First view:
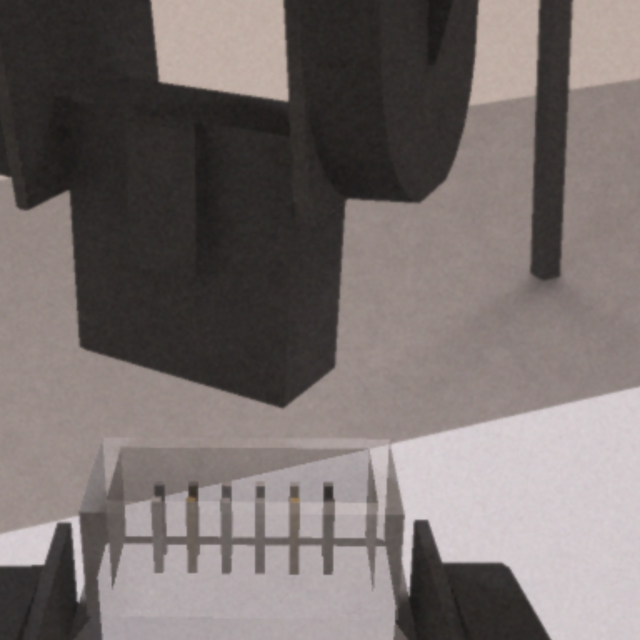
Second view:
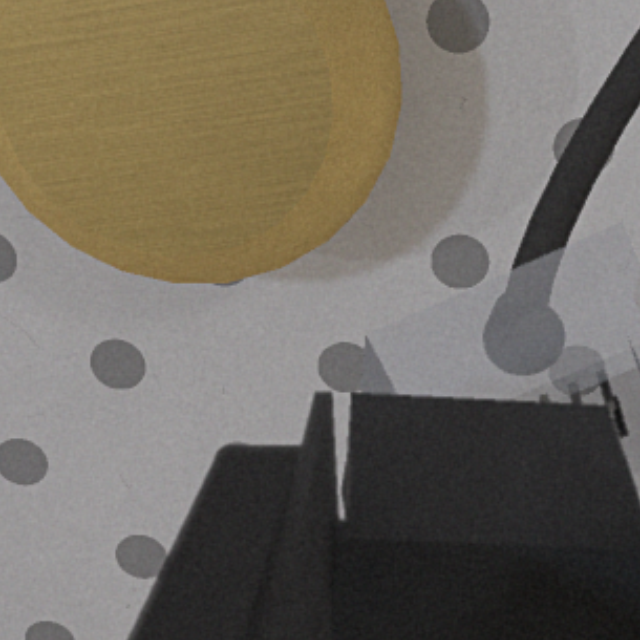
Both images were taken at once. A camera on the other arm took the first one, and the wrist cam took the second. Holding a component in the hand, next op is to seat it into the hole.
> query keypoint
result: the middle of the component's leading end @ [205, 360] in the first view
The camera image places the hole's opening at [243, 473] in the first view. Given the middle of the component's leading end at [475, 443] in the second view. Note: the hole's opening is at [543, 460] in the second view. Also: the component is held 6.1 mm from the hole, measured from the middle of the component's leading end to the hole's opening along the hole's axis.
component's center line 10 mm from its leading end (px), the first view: [204, 232]
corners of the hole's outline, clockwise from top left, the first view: [120, 447], [369, 448], [378, 502], [105, 500]
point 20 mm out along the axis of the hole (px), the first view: [240, 197]
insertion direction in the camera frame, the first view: [0.01, 0.89, 0.45]
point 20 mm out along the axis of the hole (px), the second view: [567, 608]
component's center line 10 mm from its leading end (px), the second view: [486, 520]
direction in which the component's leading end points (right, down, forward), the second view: [-0.07, -0.42, 0.90]
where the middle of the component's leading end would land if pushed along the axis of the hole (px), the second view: [472, 406]
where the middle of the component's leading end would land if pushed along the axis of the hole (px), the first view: [206, 434]
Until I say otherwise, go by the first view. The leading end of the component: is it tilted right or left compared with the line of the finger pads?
left
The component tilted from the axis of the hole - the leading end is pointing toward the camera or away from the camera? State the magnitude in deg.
3.5 degrees away
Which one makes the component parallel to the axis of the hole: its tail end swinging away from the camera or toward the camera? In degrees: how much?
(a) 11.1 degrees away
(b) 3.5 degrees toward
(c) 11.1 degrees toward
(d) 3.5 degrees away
d
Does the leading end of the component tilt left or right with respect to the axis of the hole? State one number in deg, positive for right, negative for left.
-1.2
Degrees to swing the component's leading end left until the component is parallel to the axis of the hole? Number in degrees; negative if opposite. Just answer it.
-1.2
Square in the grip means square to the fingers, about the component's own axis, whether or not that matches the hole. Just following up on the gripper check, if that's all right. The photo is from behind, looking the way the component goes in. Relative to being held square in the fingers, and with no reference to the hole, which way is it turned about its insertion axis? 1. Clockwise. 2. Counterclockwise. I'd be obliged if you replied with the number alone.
1
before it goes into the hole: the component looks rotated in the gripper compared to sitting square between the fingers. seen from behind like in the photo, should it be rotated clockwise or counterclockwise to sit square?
counterclockwise
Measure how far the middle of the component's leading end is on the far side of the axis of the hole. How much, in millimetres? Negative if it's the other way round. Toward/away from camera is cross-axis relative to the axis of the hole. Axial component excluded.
6.6
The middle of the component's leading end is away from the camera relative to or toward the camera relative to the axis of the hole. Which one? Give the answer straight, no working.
away
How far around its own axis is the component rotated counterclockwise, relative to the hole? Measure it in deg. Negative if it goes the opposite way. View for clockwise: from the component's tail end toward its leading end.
-30.0
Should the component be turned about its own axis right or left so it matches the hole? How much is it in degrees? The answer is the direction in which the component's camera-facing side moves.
30.0 degrees right
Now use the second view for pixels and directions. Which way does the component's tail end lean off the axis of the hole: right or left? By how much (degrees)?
2.4 degrees right
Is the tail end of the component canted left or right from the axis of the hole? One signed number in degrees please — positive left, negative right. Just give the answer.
-2.4
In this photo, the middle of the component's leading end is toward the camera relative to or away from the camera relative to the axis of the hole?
toward
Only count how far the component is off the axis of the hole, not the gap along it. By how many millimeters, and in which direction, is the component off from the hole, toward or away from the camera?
5.2 mm toward the camera
